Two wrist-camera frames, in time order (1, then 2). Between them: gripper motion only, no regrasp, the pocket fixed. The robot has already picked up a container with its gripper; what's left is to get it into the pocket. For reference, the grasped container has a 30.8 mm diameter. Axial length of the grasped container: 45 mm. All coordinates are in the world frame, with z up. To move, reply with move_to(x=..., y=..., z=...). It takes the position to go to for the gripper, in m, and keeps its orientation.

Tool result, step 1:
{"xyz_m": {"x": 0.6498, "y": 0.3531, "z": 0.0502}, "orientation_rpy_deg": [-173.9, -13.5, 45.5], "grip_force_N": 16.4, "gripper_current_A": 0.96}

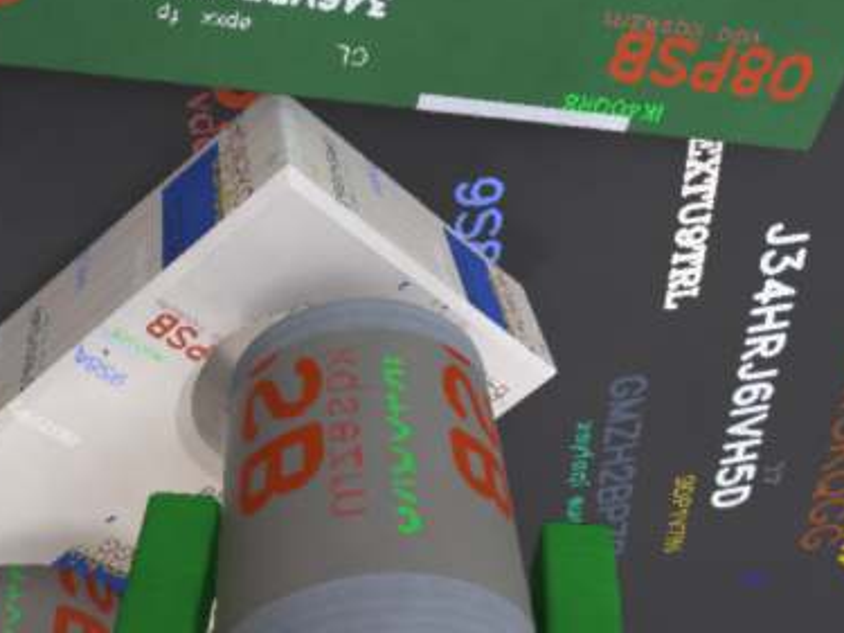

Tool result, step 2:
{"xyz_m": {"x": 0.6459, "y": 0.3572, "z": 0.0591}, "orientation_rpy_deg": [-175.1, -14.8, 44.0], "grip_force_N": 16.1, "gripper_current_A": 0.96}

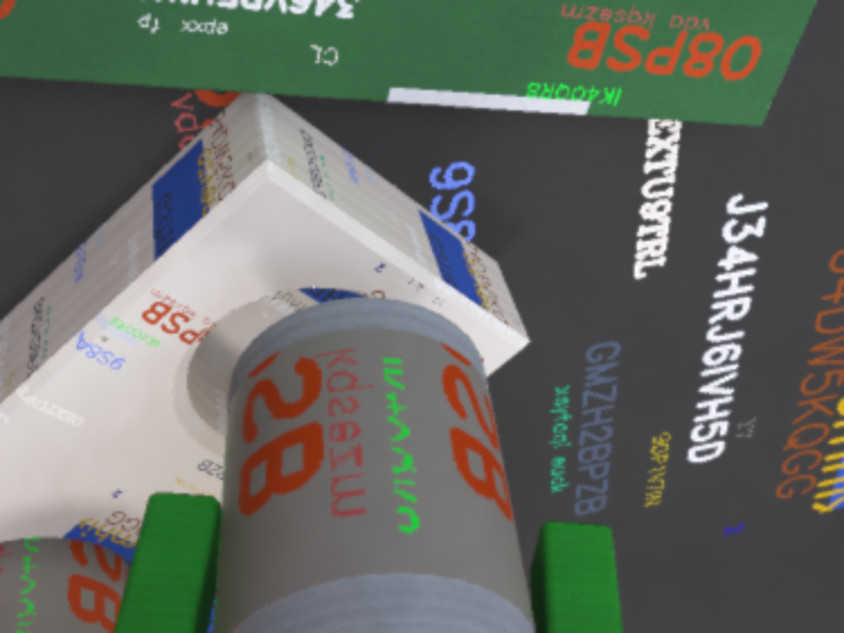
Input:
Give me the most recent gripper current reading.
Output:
0.96 A
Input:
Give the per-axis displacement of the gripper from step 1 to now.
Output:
{"x": -0.0039, "y": 0.0041, "z": 0.0089}
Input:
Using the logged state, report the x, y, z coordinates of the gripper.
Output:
{"x": 0.6459, "y": 0.3572, "z": 0.0591}
